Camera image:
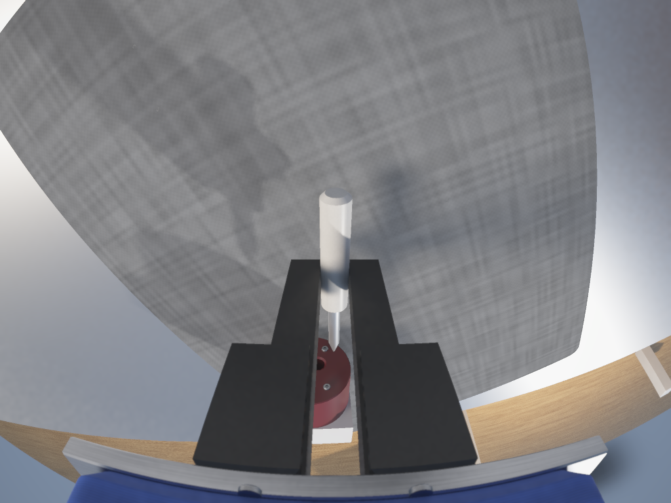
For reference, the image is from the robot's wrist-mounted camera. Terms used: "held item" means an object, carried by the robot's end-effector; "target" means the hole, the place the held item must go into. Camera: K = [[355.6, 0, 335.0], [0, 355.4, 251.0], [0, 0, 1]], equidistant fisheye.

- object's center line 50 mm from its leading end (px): (334, 287)
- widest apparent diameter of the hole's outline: 14 px
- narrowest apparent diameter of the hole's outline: 11 px
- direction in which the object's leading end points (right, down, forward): [-0.01, 0.79, 0.61]
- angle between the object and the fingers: 77°
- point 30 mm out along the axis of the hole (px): (316, 331)
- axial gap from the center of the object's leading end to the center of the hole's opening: 0.0128 m
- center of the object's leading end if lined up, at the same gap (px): (317, 350)
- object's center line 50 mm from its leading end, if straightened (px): (334, 287)
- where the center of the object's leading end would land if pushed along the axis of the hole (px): (333, 363)
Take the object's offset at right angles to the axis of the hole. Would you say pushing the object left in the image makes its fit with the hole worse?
No
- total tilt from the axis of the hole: 0°
